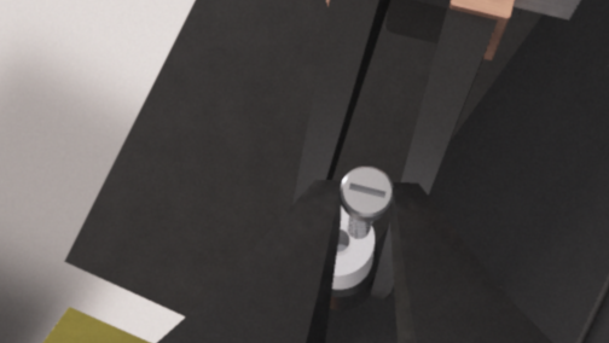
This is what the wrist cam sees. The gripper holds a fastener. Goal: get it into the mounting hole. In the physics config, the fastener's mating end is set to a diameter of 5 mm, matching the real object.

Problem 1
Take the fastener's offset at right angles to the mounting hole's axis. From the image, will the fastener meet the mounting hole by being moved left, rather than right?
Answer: Yes

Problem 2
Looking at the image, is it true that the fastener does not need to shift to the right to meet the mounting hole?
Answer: Yes

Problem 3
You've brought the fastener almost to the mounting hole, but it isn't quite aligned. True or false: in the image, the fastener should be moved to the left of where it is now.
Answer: True

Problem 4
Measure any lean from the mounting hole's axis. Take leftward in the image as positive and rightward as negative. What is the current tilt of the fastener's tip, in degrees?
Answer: 3.4°

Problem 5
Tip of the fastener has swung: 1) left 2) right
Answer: 1
